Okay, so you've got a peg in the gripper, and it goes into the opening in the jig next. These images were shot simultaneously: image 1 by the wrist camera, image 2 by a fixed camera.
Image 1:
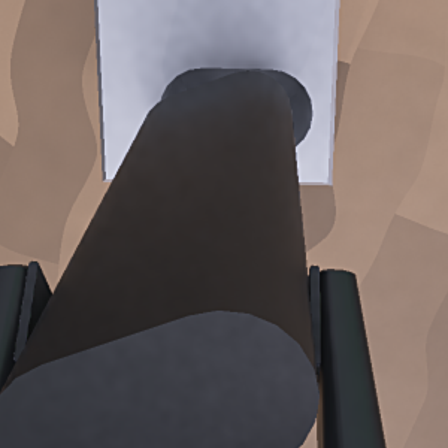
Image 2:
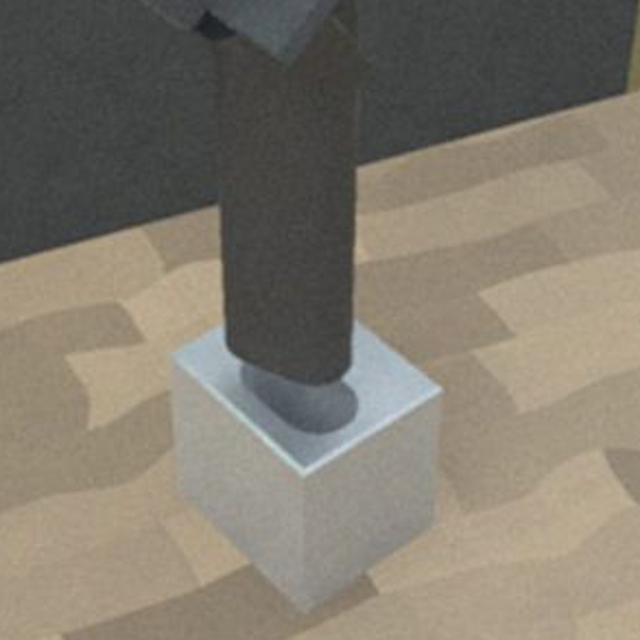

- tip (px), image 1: [216, 124]
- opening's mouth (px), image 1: [236, 112]
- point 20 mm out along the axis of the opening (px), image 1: [233, 133]
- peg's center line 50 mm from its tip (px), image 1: [202, 190]
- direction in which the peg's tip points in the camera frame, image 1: [-0.02, -0.34, 0.94]
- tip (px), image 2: [288, 348]
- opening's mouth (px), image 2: [298, 387]
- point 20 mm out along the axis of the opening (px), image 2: [298, 334]
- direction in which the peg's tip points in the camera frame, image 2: [0.01, 0.78, 0.63]
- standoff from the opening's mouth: 11.8 mm
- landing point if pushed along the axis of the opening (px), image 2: [288, 379]
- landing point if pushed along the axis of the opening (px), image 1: [219, 113]
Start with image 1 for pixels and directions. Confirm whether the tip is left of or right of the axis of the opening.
left
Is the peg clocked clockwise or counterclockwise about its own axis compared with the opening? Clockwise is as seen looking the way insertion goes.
counterclockwise
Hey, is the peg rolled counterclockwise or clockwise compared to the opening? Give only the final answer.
counterclockwise
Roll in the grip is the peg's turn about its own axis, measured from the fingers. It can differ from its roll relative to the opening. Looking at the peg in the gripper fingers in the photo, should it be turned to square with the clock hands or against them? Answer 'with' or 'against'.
with
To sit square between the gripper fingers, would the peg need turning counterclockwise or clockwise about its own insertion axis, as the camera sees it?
Clockwise
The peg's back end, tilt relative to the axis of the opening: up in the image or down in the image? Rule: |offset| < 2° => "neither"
neither
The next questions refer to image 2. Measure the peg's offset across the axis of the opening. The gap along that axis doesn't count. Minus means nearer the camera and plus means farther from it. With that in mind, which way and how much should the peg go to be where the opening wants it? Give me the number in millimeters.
-3.2 mm
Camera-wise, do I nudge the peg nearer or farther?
nearer
